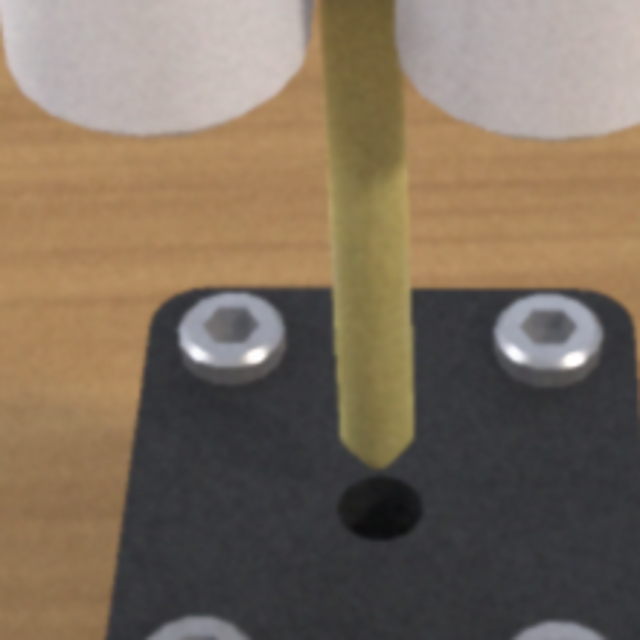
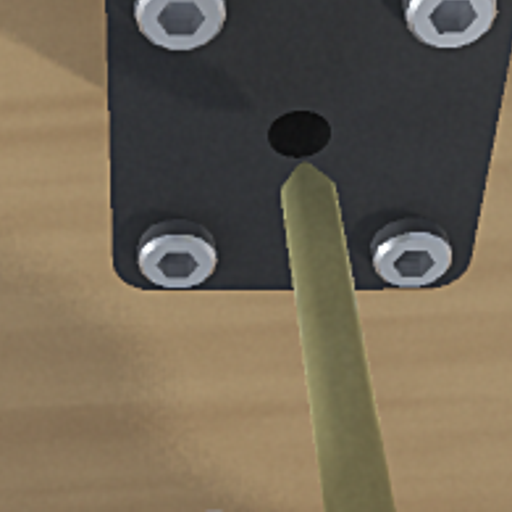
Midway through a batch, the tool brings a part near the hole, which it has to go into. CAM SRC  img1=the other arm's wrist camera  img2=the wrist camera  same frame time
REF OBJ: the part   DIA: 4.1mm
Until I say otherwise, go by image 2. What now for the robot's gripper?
It's lined up and straight, so guide it straight in.

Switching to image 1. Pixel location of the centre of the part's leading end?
(377,460)

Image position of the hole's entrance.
(380,508)

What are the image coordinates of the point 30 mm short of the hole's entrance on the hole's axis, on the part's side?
(368,110)

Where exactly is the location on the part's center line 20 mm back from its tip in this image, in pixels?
(368,197)

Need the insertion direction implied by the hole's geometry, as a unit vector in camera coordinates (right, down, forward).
[0.05, 0.73, 0.68]

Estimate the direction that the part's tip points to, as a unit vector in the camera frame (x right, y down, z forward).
[0.05, 0.73, 0.68]

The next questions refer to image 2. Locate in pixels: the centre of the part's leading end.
(304,168)

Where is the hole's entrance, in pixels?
(299,134)

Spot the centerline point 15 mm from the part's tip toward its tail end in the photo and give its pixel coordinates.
(331,333)

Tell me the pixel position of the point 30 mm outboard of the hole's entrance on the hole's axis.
(359,496)

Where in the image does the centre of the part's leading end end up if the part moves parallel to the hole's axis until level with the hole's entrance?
(298,132)

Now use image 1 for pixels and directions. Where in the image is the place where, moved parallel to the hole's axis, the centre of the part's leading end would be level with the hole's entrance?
(379,505)

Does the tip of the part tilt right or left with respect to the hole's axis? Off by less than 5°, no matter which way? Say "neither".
neither

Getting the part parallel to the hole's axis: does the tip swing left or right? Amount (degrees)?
0°
